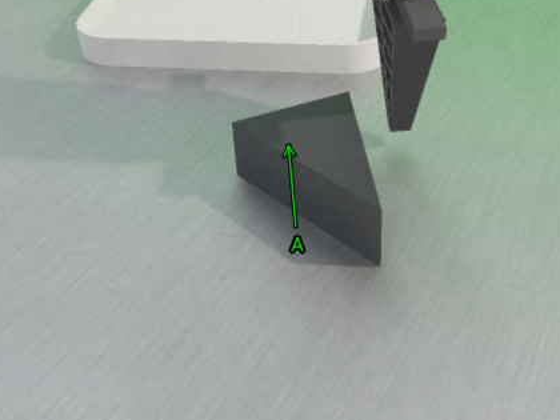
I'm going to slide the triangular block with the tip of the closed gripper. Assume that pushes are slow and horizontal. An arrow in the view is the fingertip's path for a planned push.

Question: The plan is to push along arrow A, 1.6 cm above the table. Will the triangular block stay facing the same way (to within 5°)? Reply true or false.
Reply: false

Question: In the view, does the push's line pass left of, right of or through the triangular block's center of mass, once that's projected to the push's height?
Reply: Left of it

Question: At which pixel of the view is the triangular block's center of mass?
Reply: [319, 164]

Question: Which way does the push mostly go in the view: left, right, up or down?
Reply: up

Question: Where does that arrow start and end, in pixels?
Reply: From [295, 226] to [288, 145]
